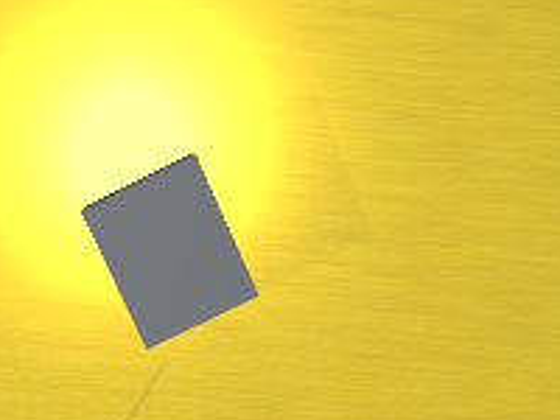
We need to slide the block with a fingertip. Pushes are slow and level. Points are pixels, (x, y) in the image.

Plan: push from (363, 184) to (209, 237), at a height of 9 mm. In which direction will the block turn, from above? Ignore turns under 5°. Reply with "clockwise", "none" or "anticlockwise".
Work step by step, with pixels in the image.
In the image, it goes mostly left.
The center of mass is at (169, 251).
The push's line passes through the center of mass.
Pushing left, through the center of mass, slides it with almost no turn.
Answer: none
